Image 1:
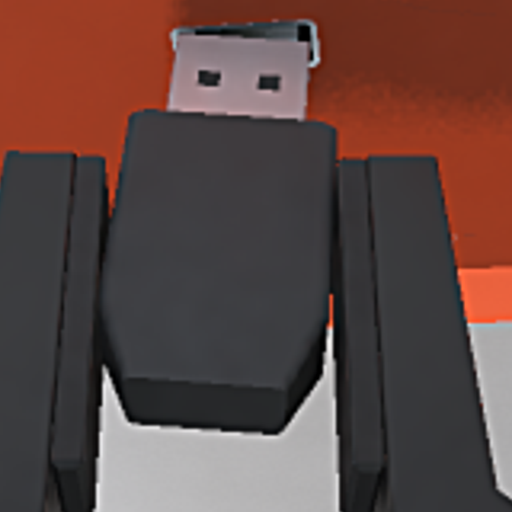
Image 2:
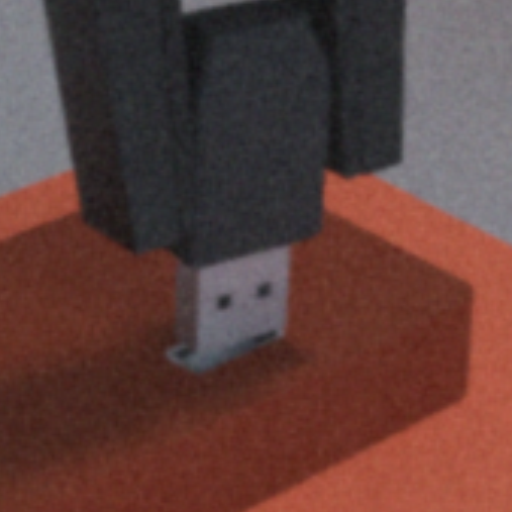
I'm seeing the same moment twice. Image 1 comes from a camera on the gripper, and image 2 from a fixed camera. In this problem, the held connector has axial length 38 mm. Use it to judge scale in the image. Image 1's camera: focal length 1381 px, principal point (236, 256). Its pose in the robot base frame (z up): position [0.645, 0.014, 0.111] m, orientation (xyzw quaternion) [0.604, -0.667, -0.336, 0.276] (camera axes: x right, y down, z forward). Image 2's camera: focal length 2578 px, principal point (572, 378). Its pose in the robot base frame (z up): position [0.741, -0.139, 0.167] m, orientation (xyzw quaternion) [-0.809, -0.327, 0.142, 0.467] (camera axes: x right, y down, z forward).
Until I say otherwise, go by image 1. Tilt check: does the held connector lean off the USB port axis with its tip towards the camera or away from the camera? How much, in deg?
1° towards
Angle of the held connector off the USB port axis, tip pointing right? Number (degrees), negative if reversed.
+2
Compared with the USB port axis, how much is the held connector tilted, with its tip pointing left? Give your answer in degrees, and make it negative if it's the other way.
-2
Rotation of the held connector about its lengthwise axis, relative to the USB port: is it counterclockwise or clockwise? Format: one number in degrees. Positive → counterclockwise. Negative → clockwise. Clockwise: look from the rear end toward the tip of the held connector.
-8
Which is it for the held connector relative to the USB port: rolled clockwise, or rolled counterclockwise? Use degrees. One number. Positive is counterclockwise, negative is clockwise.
-8
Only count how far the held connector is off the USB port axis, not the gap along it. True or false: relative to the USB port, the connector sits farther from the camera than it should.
False
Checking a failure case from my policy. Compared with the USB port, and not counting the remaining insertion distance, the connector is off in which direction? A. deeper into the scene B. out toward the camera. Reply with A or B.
B
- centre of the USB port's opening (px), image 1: (245, 47)
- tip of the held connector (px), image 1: (243, 54)
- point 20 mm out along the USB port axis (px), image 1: (237, 212)
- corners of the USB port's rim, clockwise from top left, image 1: (176, 32), (310, 23), (314, 62), (183, 69)
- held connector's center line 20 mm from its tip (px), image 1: (224, 223)
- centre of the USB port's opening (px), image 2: (225, 343)
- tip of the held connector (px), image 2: (230, 333)
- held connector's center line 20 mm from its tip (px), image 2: (237, 169)
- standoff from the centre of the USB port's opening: 2 mm
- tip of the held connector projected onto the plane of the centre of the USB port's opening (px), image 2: (230, 346)
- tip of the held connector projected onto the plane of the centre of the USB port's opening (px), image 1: (244, 41)
